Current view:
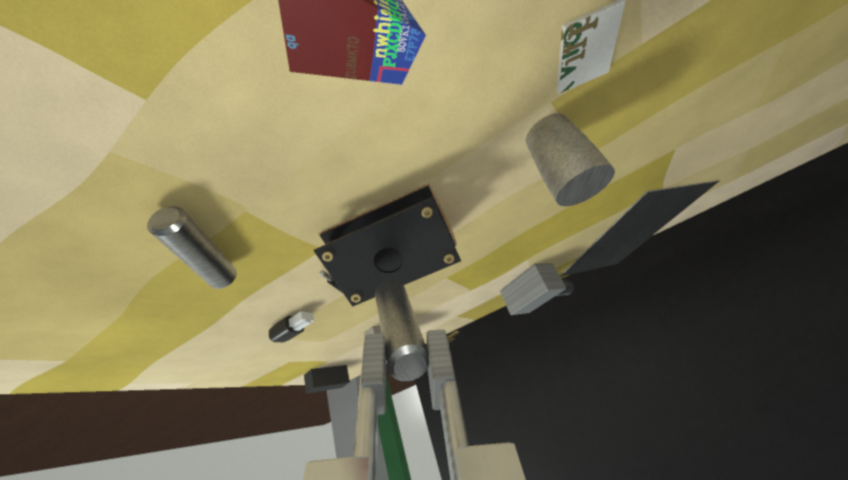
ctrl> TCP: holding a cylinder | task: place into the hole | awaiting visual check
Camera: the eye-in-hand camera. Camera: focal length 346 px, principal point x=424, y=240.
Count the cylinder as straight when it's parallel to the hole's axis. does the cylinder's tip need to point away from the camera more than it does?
no
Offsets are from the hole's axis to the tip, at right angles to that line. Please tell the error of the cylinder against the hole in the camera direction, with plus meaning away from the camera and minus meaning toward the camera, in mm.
+7 mm
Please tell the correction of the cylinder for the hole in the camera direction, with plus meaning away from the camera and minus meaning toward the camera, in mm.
-7 mm
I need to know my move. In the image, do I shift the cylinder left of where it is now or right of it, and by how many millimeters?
Left of it, 1 mm
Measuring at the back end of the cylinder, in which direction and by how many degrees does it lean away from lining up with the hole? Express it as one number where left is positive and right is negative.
-7°
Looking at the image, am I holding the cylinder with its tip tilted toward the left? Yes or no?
Yes
